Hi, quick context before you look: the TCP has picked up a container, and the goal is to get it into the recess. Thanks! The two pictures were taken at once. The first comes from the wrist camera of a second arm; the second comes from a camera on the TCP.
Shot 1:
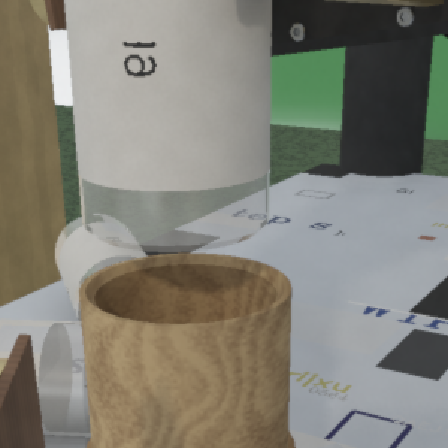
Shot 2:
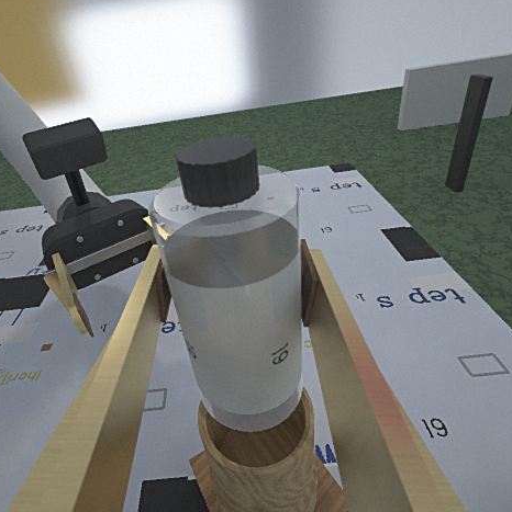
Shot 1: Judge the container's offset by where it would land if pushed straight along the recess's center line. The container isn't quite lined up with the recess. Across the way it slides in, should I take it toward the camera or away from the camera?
away
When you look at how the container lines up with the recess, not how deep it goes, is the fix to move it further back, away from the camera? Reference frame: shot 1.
Yes
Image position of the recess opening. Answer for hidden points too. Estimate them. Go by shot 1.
[185, 285]
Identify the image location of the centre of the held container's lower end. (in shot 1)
[176, 226]
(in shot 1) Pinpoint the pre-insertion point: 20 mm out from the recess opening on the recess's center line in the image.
[183, 206]
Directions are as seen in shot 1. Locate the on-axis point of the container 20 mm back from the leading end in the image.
[173, 140]
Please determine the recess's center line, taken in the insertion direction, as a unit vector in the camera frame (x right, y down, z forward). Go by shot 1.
[0.01, 0.91, 0.42]
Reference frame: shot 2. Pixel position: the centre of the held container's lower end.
[250, 383]
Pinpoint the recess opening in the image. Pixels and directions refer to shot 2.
[254, 410]
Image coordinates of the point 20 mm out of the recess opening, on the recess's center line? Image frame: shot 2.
[250, 383]
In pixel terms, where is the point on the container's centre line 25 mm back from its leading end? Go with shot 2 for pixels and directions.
[244, 344]
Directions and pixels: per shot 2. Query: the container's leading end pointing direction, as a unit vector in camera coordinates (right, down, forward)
[0.14, 0.83, 0.54]
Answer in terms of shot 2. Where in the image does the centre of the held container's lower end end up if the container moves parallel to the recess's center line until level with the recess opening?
[253, 404]
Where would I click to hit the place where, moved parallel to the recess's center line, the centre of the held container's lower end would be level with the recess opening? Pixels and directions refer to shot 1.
[178, 289]
